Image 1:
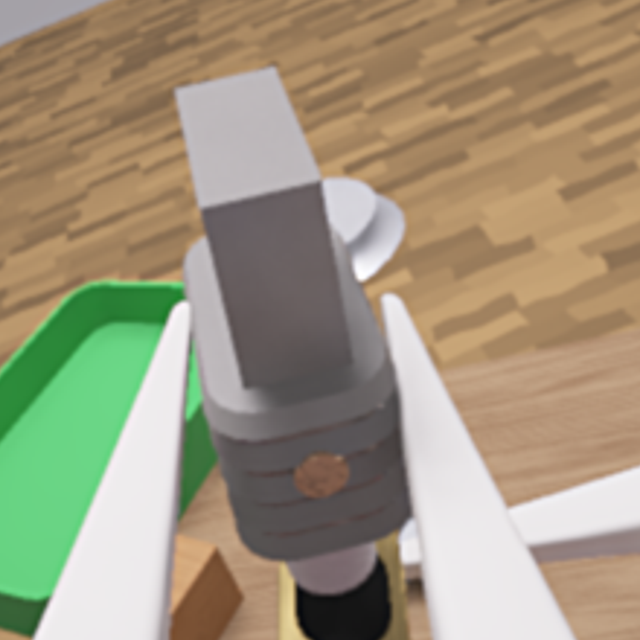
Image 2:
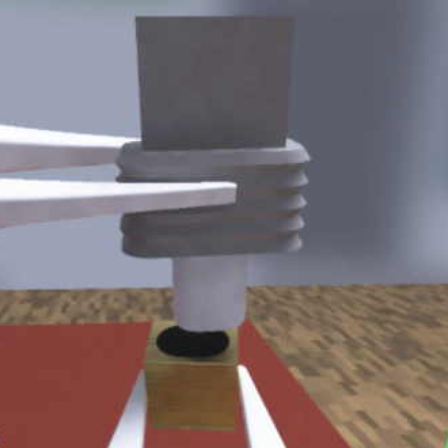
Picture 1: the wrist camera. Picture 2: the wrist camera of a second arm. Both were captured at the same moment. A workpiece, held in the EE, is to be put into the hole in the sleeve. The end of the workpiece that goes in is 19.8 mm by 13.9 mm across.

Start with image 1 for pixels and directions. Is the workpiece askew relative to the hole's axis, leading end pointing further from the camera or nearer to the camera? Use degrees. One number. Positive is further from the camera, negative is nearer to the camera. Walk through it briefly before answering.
If it were straight, the workpiece would be seen about 41° from end-on
It's seen about 42° from end-on
Its rear end leans 42 - 41 = 1° further from the camera, so its leading end points nearer to the camera
So: -1

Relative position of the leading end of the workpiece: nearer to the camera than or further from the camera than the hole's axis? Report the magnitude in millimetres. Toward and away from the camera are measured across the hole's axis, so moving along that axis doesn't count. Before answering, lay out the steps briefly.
Image 1: leading end at [327, 542], hole at [342, 593]
Image 2: leading end at [209, 319], hole at [192, 340]
Let g be the gap along the axis, d the offset away from image 1's camera, and s the offset to the right in image 1
s ≈ -2.2 mm
In image 1 it looks 7.3 mm out along the axis: 0.62 g + 0.78 d + 0.01 s = 7.3
In image 2 it looks 5.6 mm out along the axis: 0.79 g - 0.07 d - 0.61 s = 5.6
Solving: g = 5.8 mm, d = 4.8 mm
So: Further, 4.8 mm

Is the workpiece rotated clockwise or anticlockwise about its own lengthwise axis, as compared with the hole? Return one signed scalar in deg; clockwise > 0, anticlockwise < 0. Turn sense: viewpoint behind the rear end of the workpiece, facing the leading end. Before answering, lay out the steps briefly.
Across its leading end, its midline runs from [285, 553] to [368, 532]
Matched to the hole, that would run from [284, 547] to [370, 538]
So it's rolled about 10° anticlockwise
So: -10

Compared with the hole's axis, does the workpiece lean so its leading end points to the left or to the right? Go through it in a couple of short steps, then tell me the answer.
Leading end at [327, 542]
50 mm back along its center line: [272, 279]
If it were straight, that would be at [322, 277]
The difference has a component of 50.8 px to the left
At about 7.66 px/mm, that's 50.8 / 7.66 = 6.6 mm
Its rear end leans asin(6.6 / 50) = 8° that way, so its leading end points to the right
So: Right

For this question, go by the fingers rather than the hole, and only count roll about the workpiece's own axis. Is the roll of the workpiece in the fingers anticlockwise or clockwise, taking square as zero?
Anticlockwise
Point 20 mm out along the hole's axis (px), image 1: [341, 500]
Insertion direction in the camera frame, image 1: [0.04, 0.86, 0.50]
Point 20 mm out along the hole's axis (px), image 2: [190, 279]
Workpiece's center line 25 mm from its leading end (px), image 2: [210, 232]
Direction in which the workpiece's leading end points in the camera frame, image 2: [0.01, 0.89, 0.45]
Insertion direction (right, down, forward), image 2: [0.03, 0.82, 0.56]
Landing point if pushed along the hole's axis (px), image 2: [209, 336]
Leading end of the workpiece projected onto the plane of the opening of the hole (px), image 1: [327, 568]

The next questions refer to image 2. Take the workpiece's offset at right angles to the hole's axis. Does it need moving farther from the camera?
No.
